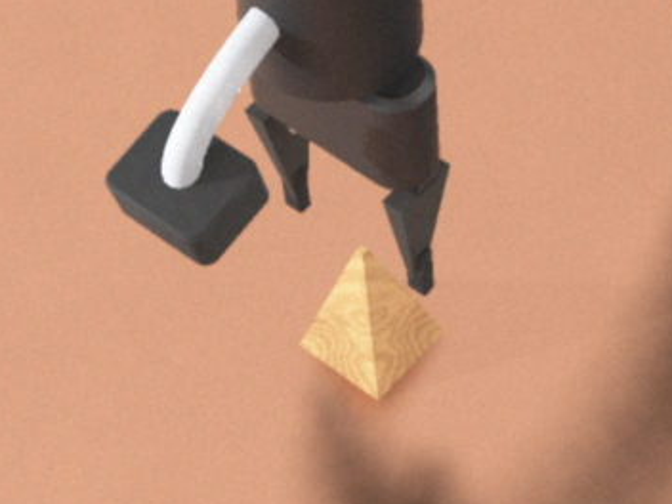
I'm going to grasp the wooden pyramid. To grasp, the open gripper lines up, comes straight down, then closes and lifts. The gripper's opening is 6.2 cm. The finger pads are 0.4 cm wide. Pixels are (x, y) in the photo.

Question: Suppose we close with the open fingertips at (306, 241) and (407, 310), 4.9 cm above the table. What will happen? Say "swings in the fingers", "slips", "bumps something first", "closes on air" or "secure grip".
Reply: secure grip
